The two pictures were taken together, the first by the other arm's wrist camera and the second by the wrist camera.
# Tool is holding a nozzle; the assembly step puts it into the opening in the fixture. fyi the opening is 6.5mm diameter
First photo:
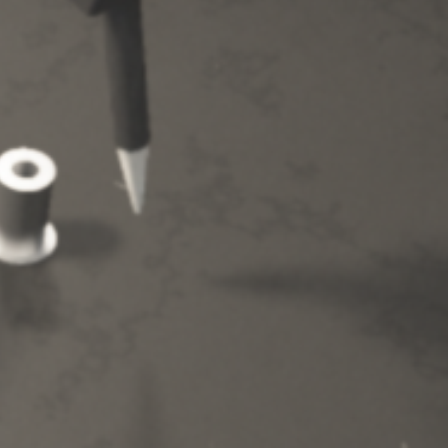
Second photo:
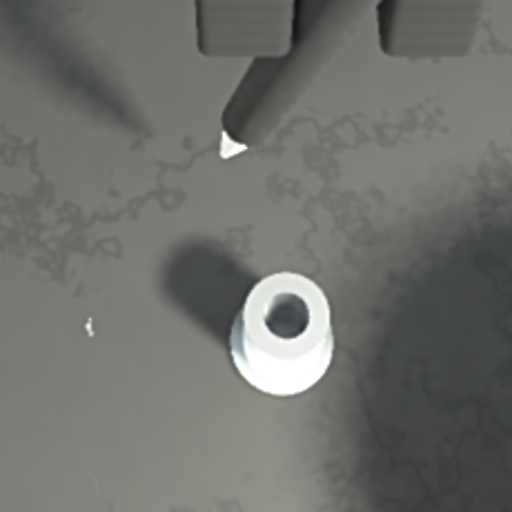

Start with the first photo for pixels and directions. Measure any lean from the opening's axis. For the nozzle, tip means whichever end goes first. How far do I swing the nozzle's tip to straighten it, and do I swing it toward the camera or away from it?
3°, toward the camera
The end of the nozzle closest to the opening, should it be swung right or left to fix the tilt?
It should be swung left.
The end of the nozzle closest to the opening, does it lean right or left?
It leans right.
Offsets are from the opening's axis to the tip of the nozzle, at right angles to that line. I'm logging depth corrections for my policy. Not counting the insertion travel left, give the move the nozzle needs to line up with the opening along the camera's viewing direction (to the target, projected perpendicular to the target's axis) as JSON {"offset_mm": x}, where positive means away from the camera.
{"offset_mm": 8}
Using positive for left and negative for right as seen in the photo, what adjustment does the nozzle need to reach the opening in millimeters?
+24 mm
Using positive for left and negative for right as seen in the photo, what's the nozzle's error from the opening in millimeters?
-24 mm
